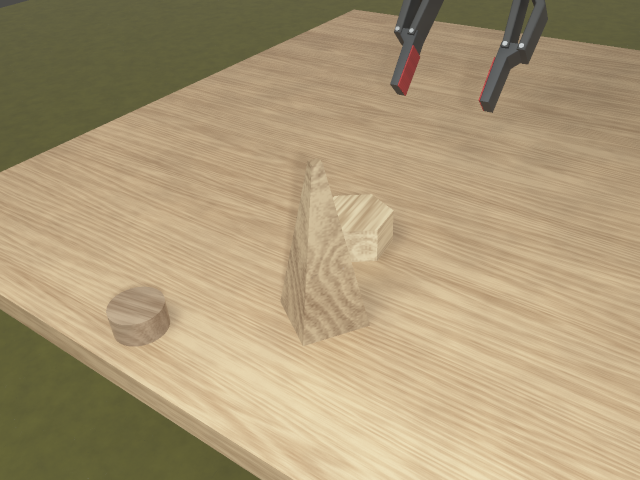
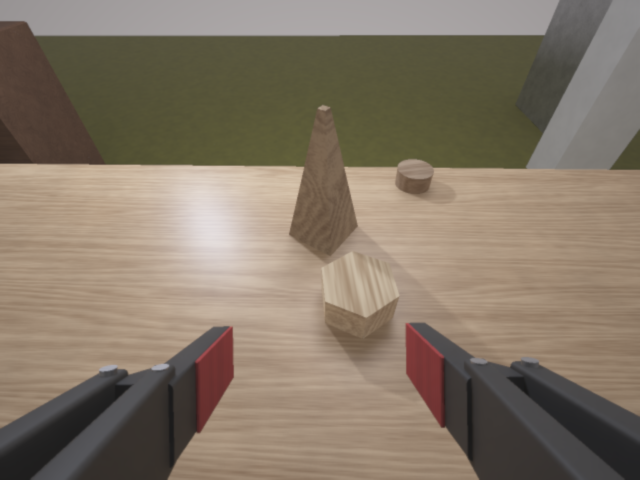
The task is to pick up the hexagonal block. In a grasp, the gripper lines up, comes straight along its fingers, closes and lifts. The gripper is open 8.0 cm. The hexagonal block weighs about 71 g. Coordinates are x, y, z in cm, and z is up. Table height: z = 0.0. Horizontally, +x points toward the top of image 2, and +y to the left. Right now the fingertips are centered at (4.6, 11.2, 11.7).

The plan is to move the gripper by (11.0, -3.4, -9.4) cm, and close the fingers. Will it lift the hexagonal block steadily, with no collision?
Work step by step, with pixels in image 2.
Open fingertips: (313, 282) and (400, 281)
Their height above the table: 2.4 cm
Way in: clear.
The fingers overlap it by 2.8 cm from their tips.
Width at the pads: 6.4 cm
Once gripped, the pads press on it head-on.
Weight: about 71 g
Center of mass: (357, 293)
The pads can hold that.
Answer: Yes.
